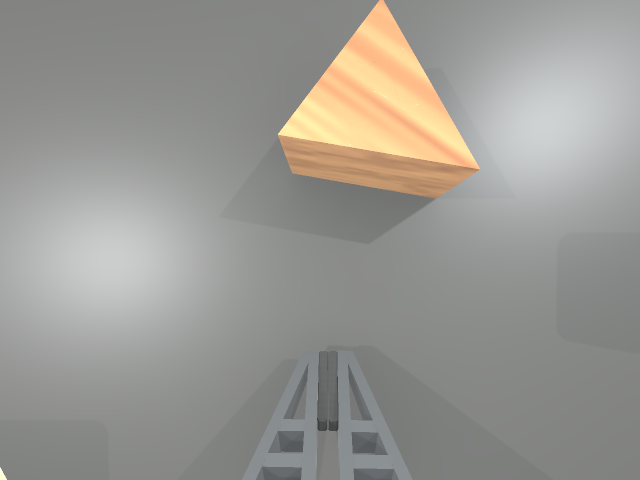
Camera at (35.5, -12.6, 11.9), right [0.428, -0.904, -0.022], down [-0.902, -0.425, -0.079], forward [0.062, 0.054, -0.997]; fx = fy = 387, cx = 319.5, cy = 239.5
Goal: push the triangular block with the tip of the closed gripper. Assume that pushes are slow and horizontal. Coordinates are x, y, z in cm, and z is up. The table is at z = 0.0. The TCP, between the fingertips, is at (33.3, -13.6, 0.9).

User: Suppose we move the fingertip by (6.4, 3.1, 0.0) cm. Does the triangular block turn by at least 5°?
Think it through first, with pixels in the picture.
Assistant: The push goes from (328, 356) to (326, 109).
In the picture, it goes mostly up.
The center of mass is at (370, 127). Projected to the push's height, it's at (367, 138).
The push's line passes left of the center of mass.
Pushing up, left of the center of mass, turns it clockwise.
Answer: Yes.
